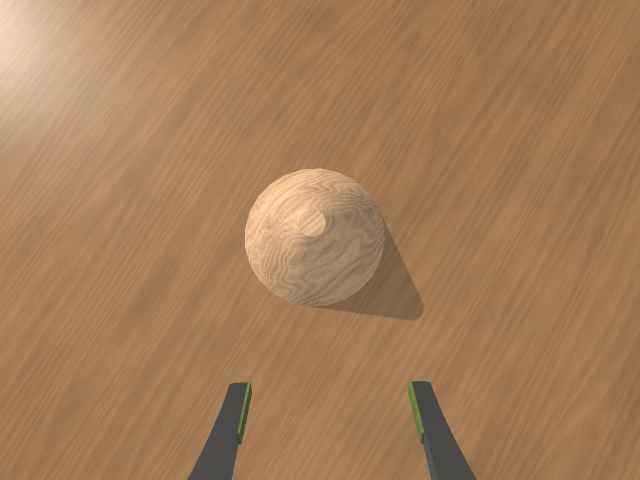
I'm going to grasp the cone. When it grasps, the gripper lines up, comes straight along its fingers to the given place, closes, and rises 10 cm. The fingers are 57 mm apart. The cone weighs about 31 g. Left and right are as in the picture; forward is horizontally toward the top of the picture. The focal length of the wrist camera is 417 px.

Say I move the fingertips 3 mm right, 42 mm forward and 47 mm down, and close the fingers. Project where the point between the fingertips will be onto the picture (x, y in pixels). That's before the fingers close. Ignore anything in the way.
(335, 280)

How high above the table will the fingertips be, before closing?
8 mm

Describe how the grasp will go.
A finger catches its edge, and pushes it aside.

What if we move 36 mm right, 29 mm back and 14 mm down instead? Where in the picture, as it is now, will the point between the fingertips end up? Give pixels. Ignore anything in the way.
(423, 459)

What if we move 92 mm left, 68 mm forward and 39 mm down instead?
(141, 224)
